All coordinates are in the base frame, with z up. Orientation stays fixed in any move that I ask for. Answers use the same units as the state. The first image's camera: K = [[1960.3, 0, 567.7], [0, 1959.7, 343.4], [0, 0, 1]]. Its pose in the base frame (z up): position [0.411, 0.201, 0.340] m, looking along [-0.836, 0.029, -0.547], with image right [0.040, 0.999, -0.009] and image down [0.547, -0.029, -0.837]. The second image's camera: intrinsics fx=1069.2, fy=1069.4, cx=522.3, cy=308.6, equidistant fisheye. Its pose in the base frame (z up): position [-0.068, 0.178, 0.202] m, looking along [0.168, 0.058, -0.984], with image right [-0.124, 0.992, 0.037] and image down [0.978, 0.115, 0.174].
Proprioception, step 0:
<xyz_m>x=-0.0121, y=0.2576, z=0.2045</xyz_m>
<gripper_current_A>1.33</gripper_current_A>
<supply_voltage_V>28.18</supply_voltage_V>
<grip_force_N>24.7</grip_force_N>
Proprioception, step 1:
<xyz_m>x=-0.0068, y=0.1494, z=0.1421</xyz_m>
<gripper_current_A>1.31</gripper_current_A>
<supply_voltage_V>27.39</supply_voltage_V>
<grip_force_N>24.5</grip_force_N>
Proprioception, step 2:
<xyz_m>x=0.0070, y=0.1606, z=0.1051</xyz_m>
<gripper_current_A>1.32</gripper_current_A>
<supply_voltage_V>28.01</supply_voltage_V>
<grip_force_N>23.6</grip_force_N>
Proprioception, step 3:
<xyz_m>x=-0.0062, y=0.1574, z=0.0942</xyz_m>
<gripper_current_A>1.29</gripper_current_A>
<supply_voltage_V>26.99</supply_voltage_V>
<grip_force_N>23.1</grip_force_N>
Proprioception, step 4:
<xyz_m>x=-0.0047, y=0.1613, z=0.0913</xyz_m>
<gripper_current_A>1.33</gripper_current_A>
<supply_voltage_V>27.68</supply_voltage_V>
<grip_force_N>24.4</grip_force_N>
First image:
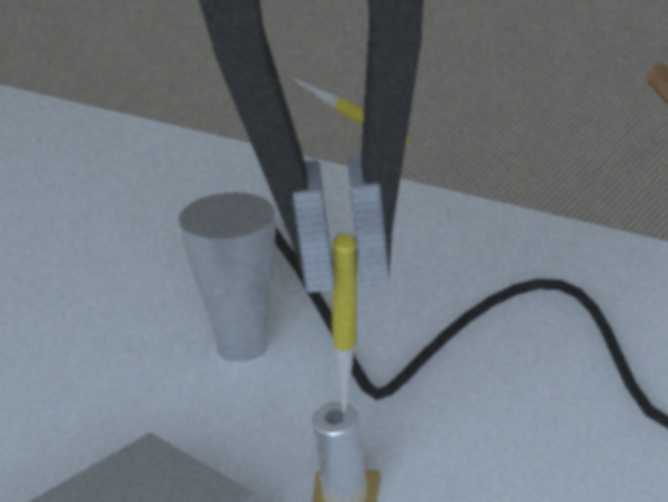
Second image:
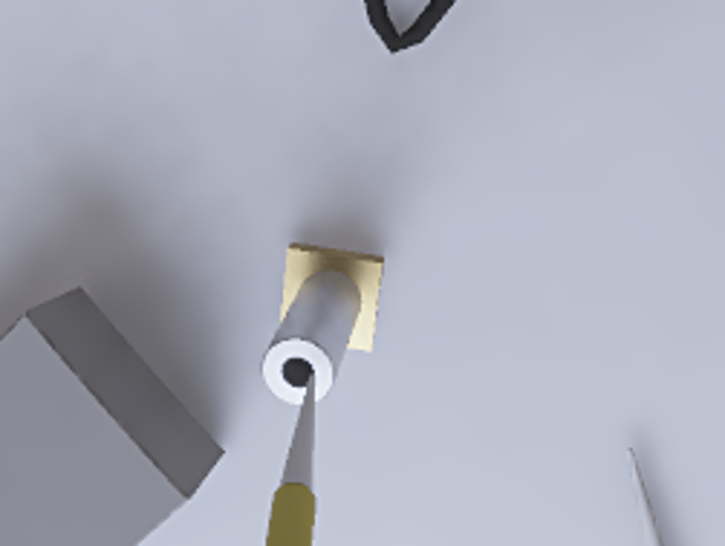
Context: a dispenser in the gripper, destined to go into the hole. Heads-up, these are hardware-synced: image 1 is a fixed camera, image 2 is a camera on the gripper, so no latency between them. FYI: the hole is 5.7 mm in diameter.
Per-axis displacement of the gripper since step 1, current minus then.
x=0.0021, y=0.0119, z=-0.0508

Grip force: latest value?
24.4 N

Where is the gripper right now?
x=-0.0047, y=0.1613, z=0.0913

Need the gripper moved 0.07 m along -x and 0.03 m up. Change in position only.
x=-0.0700, y=0.0000, z=0.0300

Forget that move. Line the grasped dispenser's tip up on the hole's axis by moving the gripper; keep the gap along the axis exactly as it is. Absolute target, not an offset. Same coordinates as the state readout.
x=-0.0042, y=0.1585, z=0.0912
